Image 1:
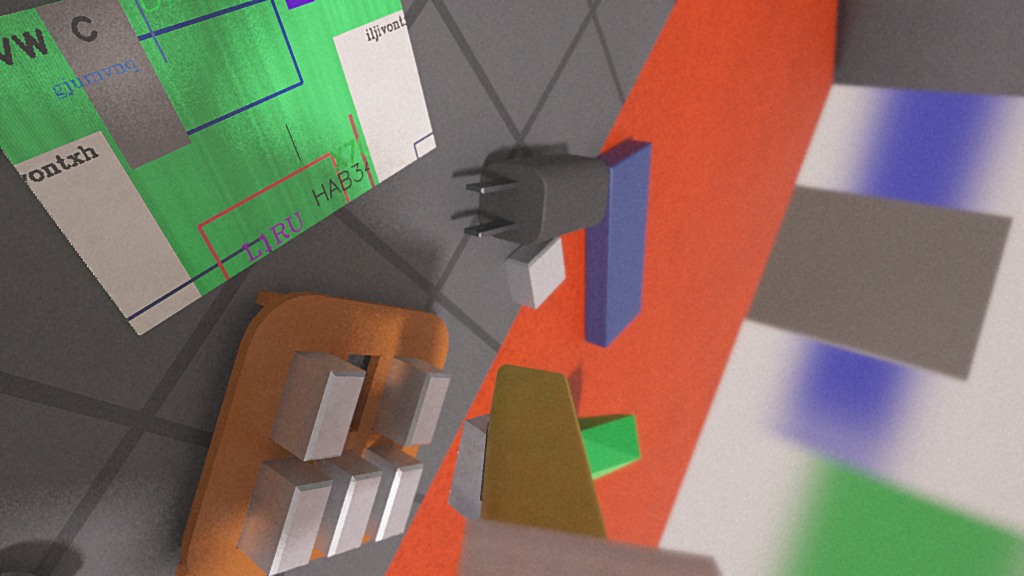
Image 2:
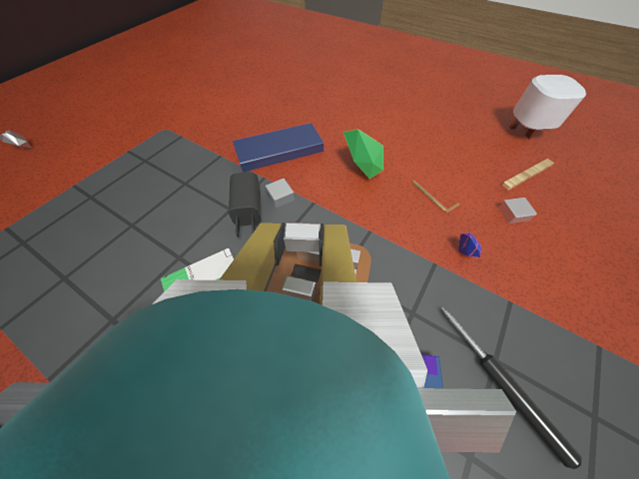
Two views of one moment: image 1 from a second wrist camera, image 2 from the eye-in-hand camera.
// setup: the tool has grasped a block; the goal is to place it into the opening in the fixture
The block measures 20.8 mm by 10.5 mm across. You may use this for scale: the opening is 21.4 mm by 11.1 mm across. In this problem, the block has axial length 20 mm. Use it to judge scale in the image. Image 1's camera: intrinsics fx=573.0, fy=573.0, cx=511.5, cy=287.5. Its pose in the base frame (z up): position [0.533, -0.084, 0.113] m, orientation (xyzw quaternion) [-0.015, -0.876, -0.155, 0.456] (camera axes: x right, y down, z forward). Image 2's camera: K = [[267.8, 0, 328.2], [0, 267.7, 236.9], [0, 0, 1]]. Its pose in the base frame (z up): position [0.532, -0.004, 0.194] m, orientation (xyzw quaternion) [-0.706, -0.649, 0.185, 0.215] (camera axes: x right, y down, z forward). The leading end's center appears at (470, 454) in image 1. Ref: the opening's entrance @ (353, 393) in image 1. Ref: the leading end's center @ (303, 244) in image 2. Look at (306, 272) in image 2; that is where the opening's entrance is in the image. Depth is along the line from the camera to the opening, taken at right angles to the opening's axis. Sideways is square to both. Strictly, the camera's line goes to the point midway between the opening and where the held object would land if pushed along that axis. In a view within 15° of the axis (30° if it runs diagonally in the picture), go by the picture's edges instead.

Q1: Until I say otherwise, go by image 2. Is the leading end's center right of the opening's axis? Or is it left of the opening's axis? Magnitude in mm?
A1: Right, 1 mm
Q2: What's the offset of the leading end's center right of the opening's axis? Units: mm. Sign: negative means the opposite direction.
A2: 1
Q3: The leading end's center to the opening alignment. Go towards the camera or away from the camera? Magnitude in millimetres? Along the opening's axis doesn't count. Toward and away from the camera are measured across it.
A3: Towards, 1 mm
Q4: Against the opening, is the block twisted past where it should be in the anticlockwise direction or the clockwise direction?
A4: anticlockwise
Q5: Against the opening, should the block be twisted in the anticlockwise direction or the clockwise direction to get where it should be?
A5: clockwise
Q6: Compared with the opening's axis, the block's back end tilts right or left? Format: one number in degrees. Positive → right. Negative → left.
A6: 1
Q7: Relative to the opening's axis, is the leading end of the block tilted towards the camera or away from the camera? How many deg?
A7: Away, 8°
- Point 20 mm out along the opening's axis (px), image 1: (407, 423)
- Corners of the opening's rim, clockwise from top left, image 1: (349, 354), (380, 355), (357, 431), (325, 434)
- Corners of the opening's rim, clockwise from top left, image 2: (294, 263), (321, 269), (317, 282), (290, 276)
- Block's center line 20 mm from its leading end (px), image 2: (302, 230)
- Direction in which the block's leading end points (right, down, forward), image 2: [-0.05, 0.42, 0.91]
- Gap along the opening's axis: 39 mm
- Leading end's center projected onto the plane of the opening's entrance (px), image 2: (306, 271)
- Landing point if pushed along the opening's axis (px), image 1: (358, 393)
